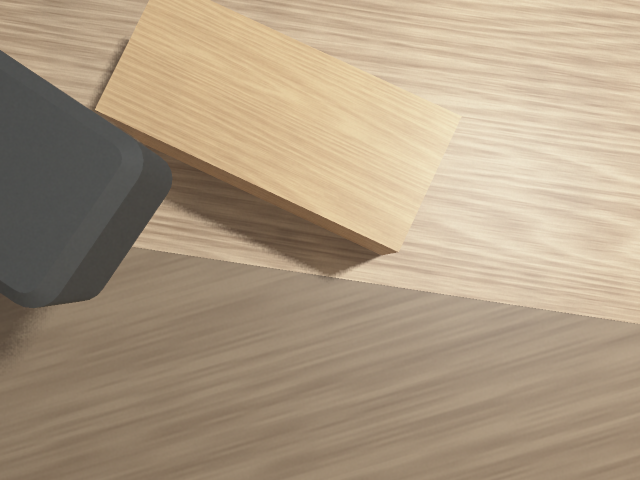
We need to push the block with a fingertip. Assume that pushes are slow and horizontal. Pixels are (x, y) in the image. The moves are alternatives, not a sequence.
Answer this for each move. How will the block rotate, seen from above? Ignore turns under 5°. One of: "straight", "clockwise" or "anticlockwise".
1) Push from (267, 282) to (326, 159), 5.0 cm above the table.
anticlockwise
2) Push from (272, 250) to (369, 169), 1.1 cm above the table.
anticlockwise
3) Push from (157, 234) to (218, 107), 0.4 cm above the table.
clockwise
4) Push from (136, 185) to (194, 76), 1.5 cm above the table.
clockwise
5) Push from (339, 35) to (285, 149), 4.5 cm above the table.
clockwise
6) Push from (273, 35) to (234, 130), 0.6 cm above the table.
anticlockwise
